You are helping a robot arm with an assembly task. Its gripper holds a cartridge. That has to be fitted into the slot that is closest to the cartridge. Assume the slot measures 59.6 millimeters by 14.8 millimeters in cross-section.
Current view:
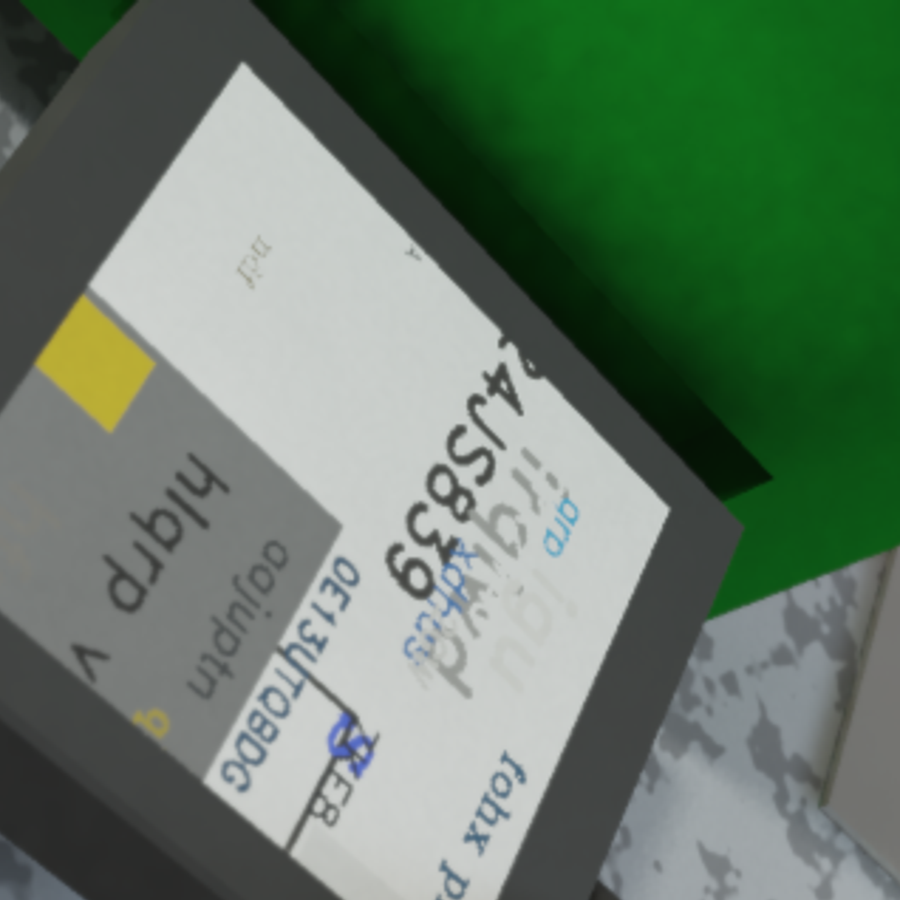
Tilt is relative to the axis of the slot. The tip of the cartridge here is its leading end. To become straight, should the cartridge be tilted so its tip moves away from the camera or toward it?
It should be tilted so its tip moves away from the camera.
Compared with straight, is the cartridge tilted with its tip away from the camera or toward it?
It's tilted with its tip toward the camera.
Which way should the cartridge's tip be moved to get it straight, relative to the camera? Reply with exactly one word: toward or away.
away
